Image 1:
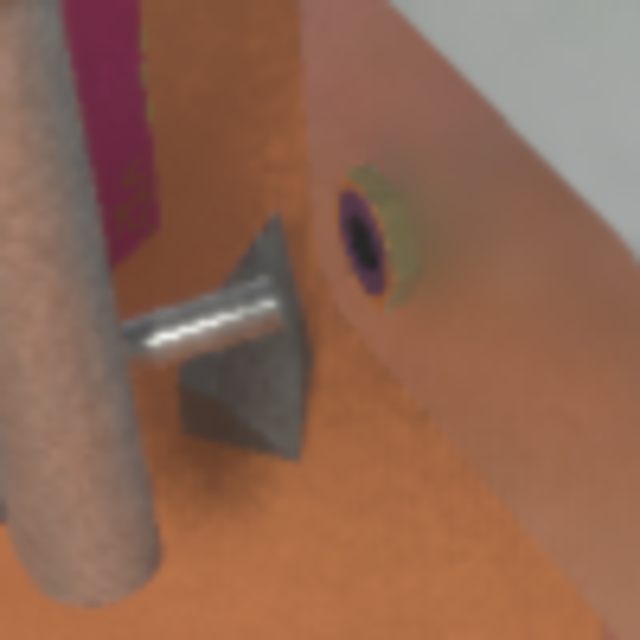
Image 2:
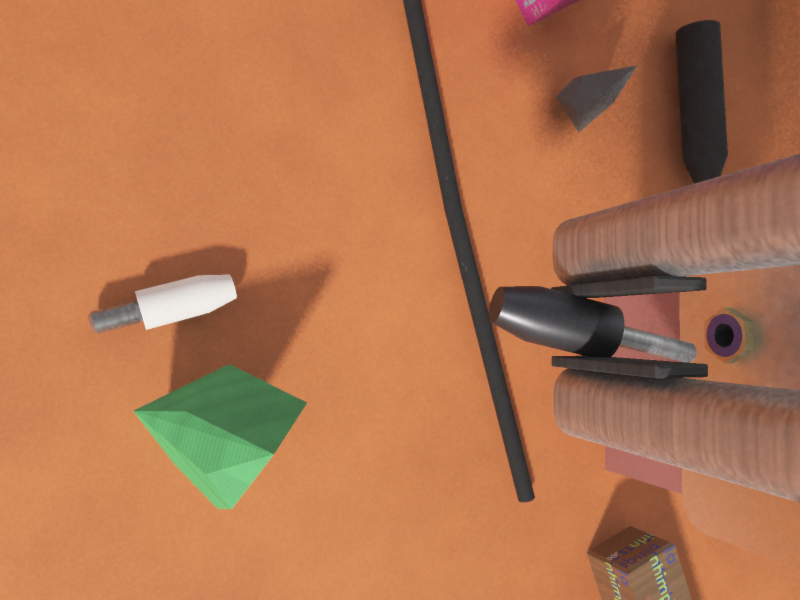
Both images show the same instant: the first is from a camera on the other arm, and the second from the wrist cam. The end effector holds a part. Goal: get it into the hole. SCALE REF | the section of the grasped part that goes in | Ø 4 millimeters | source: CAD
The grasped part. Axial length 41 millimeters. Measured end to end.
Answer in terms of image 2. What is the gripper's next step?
Swing the part's tail end 13 deg down in the image and 9 deg closer to the camera, pivoting on its tip. Shift the part 3.5 mm up in the image. Then slide it straight in.
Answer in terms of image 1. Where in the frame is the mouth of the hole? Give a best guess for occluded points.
(363, 242)
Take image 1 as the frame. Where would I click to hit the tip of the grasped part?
(283, 299)
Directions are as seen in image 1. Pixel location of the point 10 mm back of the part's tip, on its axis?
(153, 340)
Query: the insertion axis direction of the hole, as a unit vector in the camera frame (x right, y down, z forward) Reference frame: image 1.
[0.92, -0.31, 0.26]
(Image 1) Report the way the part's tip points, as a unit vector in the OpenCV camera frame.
[0.95, -0.30, -0.02]
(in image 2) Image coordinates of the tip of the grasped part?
(691, 353)
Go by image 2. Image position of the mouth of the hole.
(723, 335)
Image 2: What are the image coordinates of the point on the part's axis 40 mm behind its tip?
(500, 305)
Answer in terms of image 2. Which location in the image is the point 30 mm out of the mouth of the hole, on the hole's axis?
(599, 335)
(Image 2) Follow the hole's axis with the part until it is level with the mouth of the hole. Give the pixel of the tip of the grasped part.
(723, 353)
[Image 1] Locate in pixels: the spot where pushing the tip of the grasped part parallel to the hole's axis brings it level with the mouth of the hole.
(384, 267)
